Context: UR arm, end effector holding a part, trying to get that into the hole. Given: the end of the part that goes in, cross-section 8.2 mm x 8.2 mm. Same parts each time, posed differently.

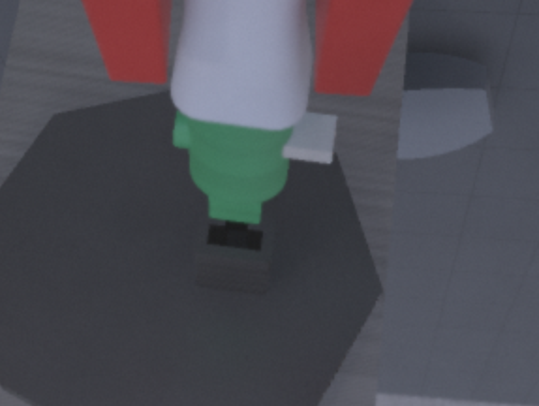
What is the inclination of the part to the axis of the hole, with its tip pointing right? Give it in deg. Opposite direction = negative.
0
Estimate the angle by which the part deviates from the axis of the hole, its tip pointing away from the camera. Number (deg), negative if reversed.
0
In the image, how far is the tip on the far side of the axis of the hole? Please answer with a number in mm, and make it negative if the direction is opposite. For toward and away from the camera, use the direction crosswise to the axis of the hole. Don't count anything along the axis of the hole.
-0.3
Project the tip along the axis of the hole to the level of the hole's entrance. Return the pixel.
[236, 224]
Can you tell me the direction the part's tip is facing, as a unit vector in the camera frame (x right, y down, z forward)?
[-0.07, 0.26, 0.96]

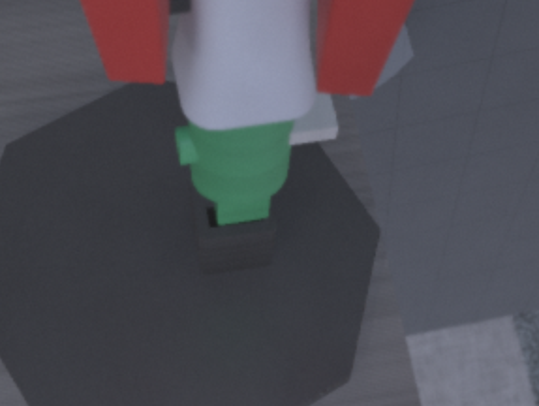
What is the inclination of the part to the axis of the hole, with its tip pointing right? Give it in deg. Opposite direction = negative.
0
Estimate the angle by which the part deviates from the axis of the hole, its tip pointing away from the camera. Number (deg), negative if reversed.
0
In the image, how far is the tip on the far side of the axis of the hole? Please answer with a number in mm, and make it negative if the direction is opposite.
-3.4
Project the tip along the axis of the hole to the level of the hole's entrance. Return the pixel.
[237, 218]
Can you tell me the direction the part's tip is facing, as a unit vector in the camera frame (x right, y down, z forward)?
[-0.07, 0.26, 0.96]

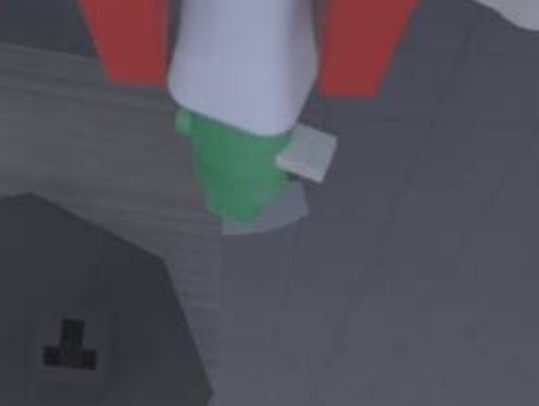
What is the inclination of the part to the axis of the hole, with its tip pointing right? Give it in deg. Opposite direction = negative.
9
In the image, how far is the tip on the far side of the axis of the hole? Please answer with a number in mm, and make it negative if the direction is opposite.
21.2
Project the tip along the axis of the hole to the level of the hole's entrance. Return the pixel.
[214, 270]
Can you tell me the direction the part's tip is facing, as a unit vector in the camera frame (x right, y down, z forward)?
[-0.07, 0.26, 0.96]

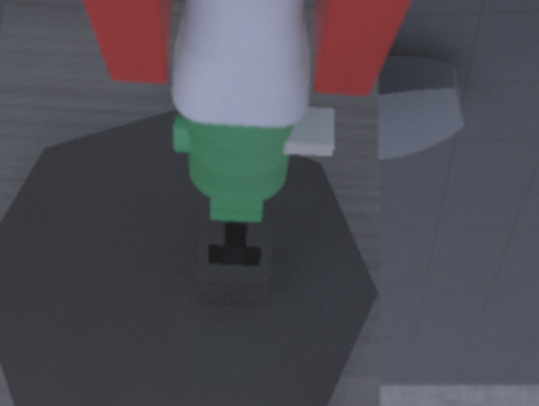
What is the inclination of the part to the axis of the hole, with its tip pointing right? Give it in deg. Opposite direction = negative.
0
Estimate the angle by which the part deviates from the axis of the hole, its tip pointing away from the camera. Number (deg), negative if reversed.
0
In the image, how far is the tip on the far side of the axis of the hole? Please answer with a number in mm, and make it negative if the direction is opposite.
0.0
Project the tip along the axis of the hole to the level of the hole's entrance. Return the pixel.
[235, 241]
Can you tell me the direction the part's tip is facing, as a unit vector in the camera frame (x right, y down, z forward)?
[-0.07, 0.26, 0.96]

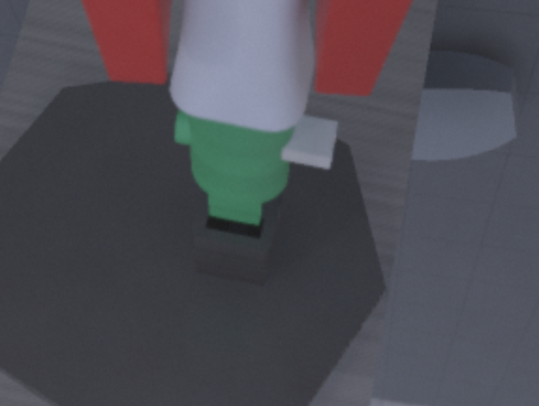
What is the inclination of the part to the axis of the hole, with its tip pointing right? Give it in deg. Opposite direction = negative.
0
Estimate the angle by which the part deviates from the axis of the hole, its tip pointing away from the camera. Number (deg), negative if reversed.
0
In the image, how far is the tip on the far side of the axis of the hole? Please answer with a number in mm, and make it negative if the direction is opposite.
-0.3
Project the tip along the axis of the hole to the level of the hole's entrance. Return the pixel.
[238, 210]
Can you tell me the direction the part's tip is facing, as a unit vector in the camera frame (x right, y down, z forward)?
[-0.06, 0.26, 0.96]

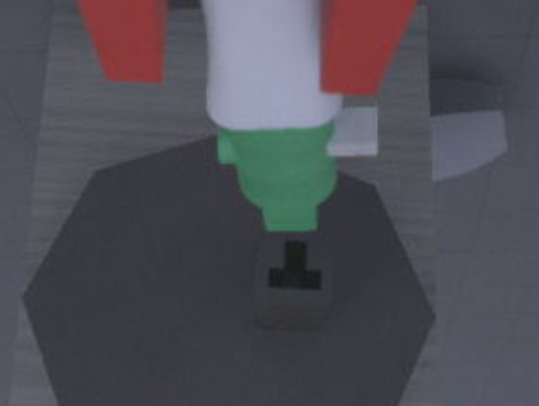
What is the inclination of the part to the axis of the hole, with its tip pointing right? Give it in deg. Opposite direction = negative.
8
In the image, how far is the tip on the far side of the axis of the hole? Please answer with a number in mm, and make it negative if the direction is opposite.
3.3
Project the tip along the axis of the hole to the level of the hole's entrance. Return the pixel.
[288, 246]
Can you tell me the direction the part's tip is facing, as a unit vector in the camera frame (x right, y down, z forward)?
[0.08, 0.30, 0.95]

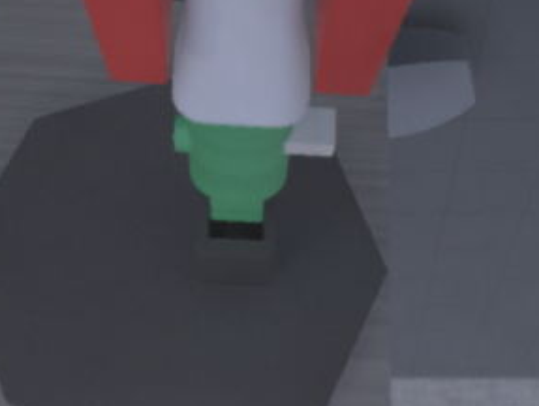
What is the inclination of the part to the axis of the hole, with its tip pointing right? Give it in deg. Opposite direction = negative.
0
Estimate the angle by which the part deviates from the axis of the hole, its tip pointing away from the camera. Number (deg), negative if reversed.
0
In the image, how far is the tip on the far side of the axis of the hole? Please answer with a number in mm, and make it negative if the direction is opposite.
0.3
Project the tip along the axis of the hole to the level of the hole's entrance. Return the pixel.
[236, 212]
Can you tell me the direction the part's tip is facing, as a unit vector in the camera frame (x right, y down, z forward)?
[-0.06, 0.26, 0.96]

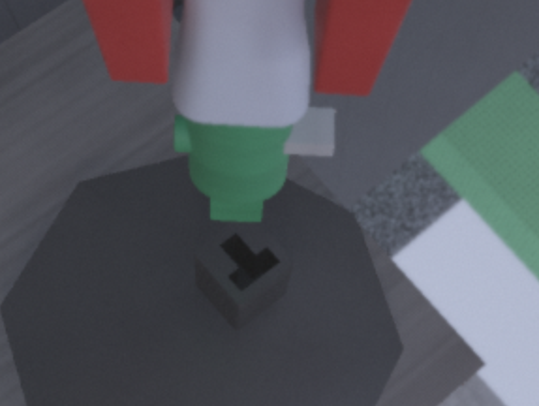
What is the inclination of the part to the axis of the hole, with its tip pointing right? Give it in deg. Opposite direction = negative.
1
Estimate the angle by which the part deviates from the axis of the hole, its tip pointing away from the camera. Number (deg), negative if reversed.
-2
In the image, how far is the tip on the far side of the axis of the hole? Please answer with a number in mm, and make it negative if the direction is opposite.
2.6
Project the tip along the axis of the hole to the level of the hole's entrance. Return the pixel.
[233, 243]
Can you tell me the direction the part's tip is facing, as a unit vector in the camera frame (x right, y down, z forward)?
[-0.07, 0.26, 0.96]
